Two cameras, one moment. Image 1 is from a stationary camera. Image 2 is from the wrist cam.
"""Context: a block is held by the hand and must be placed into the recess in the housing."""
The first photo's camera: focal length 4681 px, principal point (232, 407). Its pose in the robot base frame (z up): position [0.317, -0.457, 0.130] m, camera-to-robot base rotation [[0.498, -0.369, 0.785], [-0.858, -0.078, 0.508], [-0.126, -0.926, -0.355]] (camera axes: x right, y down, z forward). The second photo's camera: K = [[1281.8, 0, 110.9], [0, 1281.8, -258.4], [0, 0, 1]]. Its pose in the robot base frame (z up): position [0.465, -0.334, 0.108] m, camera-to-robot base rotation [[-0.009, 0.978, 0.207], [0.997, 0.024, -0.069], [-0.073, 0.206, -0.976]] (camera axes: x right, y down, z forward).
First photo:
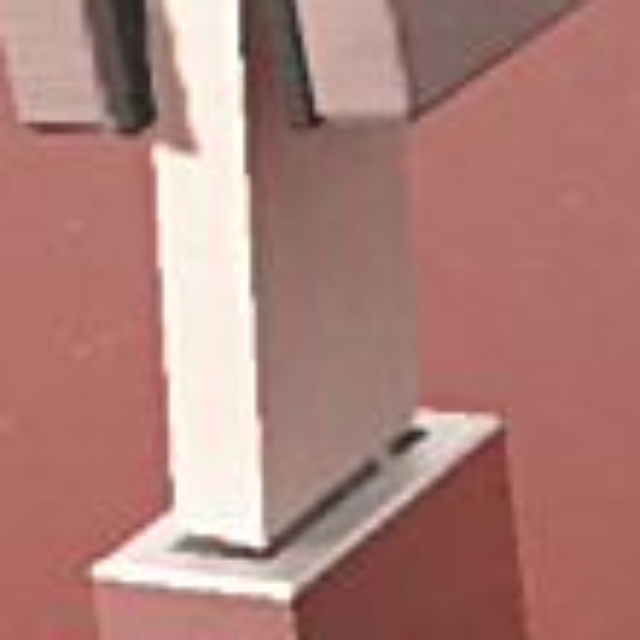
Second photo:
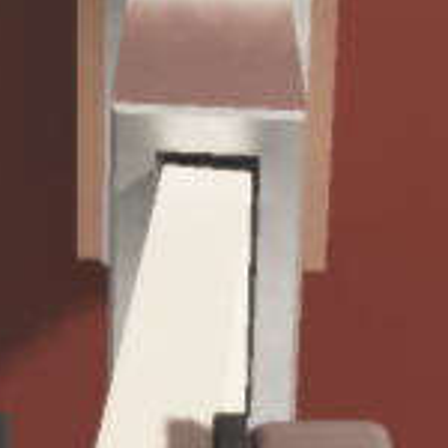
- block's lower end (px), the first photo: (299, 482)
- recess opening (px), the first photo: (301, 489)
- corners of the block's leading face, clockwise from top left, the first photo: (190, 535), (336, 420), (402, 432), (259, 548)
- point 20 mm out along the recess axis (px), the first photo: (255, 137)
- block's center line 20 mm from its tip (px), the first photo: (283, 134)
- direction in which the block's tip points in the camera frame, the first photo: [0.05, 0.91, 0.40]
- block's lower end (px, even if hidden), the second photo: (206, 290)
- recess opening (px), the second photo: (204, 286)
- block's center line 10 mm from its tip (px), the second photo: (189, 402)
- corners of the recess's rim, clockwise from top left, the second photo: (155, 150), (260, 155), (251, 417), (150, 411)
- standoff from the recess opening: 0.4 mm
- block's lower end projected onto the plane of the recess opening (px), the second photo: (206, 286)
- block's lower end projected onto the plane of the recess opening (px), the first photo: (299, 488)

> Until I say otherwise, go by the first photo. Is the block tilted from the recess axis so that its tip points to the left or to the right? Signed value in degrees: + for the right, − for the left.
-4

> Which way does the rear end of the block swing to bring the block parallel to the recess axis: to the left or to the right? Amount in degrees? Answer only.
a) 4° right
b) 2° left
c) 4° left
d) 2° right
c

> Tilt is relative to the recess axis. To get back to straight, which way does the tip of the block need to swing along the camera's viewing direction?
Toward the camera

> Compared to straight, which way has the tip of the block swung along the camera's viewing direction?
Away from the camera
